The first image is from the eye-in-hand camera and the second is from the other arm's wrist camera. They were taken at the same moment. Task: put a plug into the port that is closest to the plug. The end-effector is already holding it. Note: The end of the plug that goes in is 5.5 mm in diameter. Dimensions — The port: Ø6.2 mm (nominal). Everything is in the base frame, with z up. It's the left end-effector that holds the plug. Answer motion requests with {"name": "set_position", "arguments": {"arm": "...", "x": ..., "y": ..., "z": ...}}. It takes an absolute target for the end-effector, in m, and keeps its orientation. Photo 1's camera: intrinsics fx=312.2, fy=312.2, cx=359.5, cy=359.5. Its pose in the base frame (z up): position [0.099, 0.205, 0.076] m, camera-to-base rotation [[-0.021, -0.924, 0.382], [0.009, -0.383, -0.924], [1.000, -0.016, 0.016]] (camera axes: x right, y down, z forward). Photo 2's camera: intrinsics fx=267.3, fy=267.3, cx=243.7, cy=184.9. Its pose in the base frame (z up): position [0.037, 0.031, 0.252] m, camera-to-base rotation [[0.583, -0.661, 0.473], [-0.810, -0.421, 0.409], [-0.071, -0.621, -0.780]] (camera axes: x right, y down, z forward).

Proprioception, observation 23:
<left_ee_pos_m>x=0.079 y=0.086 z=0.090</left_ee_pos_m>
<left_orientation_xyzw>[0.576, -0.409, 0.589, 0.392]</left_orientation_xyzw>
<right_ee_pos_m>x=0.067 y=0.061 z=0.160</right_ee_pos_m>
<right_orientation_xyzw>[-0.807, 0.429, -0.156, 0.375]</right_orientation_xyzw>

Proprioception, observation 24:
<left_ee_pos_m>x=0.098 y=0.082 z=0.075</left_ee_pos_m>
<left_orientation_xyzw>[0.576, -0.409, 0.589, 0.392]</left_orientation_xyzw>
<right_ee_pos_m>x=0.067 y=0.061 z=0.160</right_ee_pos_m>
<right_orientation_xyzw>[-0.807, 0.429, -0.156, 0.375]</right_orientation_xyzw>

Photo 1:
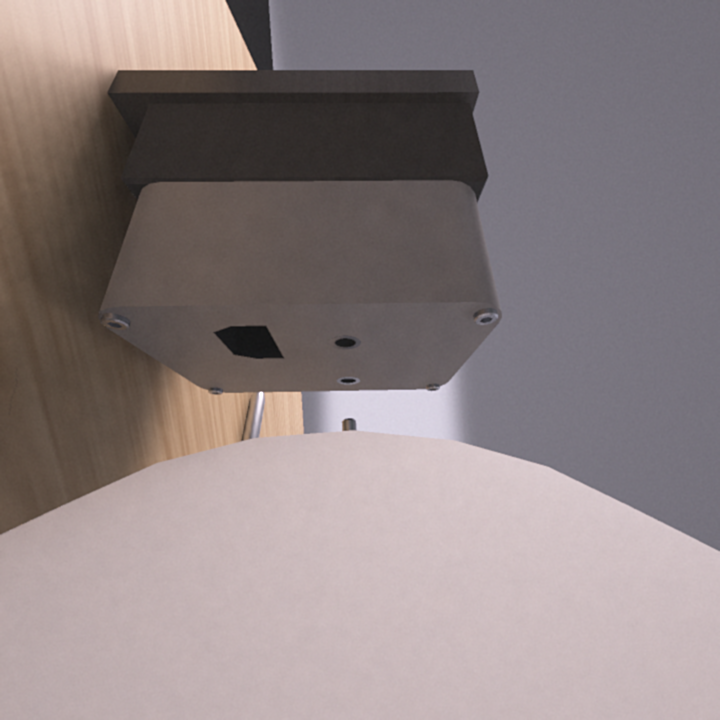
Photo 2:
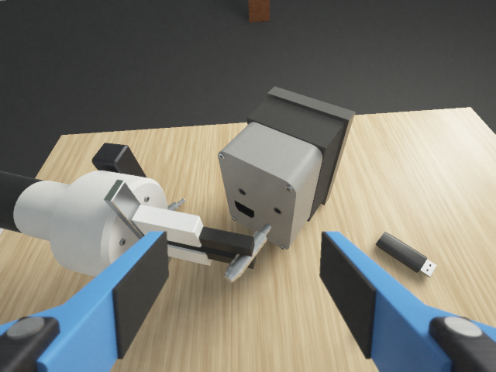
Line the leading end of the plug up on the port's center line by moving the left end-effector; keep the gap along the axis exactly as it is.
{"name": "set_position", "arguments": {"arm": "left", "x": 0.098, "y": 0.083, "z": 0.075}}
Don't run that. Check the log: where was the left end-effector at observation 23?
x=0.079 y=0.086 z=0.090
